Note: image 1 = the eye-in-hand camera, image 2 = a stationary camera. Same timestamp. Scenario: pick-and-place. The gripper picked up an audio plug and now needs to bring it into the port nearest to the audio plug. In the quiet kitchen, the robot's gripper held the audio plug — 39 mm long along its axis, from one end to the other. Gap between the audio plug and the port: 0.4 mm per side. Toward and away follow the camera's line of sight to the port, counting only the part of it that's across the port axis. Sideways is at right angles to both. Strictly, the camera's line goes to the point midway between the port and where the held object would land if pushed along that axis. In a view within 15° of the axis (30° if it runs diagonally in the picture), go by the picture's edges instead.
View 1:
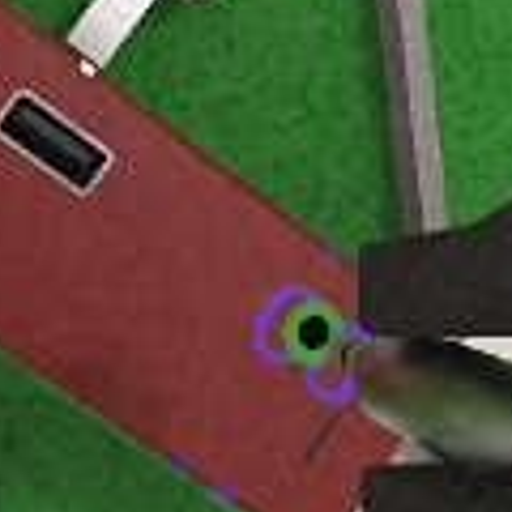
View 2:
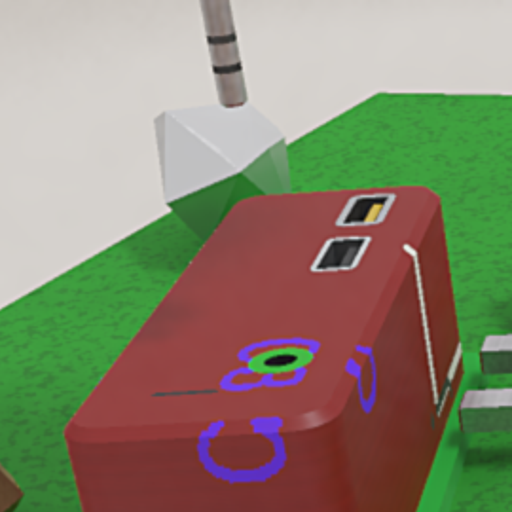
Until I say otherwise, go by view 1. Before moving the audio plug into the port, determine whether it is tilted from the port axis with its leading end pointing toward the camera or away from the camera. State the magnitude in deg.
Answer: 0°

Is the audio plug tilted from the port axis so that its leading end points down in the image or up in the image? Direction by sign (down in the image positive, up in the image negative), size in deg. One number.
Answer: 0

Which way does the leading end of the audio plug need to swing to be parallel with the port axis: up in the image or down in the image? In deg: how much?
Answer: 0°

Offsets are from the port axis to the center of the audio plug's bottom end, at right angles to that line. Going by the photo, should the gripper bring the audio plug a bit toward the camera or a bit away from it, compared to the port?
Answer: A bit away from the camera, 9.0 mm.

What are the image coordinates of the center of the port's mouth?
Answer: [313, 332]

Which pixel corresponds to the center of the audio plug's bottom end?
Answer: [341, 349]

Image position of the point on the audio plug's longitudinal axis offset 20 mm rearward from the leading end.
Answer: [431, 390]

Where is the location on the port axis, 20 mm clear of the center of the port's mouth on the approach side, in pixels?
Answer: [380, 360]

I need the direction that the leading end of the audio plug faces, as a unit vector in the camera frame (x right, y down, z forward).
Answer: [-0.24, -0.06, 0.97]

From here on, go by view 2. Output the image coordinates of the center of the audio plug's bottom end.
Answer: [234, 105]

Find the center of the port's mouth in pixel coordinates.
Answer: [280, 360]

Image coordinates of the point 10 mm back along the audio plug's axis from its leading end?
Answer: [218, 21]

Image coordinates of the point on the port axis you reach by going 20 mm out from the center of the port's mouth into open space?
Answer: [252, 204]

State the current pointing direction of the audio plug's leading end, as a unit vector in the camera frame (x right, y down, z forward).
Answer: [0.08, 0.89, 0.45]

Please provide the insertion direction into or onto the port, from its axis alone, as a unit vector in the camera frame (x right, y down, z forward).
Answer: [0.08, 0.89, 0.45]

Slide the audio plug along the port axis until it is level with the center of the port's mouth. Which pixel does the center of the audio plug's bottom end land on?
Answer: [276, 335]

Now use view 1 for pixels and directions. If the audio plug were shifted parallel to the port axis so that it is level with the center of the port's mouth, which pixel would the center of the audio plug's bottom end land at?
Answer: [248, 309]

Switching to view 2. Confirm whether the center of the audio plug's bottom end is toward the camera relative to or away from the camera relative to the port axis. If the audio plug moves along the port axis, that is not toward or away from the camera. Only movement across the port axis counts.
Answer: Away
